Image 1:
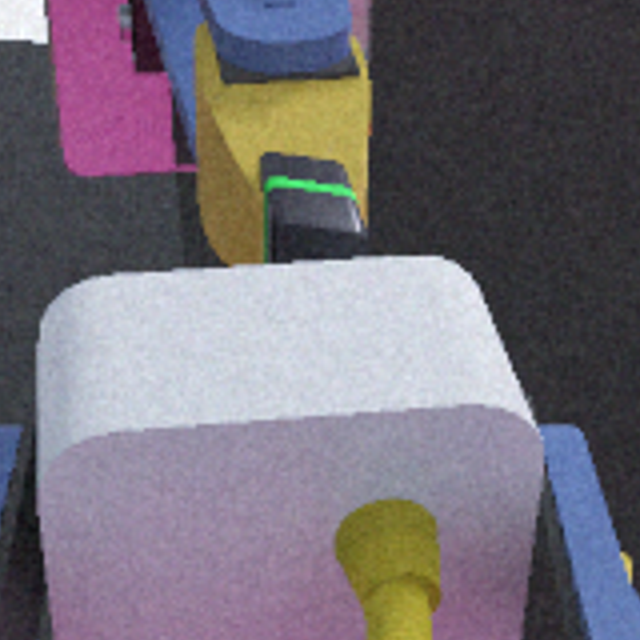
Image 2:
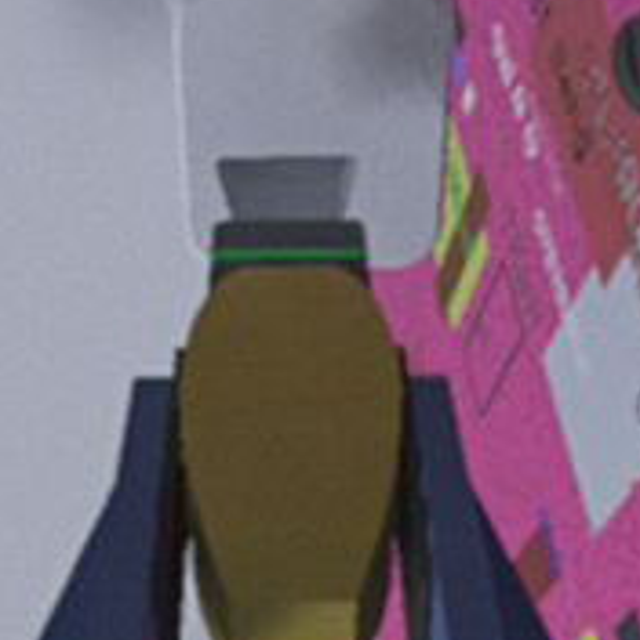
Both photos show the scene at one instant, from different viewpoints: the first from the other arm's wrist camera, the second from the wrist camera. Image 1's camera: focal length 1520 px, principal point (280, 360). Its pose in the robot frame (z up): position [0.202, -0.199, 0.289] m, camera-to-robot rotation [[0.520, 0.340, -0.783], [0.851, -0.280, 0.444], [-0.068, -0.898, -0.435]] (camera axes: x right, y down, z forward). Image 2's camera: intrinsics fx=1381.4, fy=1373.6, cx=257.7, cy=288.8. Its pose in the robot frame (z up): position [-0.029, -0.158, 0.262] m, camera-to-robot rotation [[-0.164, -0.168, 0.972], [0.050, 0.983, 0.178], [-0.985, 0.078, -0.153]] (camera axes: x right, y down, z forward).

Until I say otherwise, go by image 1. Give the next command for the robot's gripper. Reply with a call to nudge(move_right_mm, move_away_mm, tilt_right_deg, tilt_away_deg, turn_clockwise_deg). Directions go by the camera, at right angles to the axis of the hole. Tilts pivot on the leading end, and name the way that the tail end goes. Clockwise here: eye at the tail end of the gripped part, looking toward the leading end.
nudge(0.0, 0.0, 0, 0, 0)
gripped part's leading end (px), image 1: (321, 293)
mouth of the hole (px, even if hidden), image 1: (342, 375)
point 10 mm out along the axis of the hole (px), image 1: (324, 304)
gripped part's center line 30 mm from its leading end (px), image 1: (277, 129)
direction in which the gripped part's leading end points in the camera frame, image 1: [0.12, 0.58, -0.80]
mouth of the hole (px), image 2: (288, 190)
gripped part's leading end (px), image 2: (288, 251)
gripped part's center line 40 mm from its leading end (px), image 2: (292, 547)
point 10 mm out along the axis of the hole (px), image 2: (288, 241)
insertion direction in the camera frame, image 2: [0.01, -0.57, 0.82]
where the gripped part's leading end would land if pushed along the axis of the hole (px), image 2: (288, 190)
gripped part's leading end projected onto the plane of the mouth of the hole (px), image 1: (342, 375)
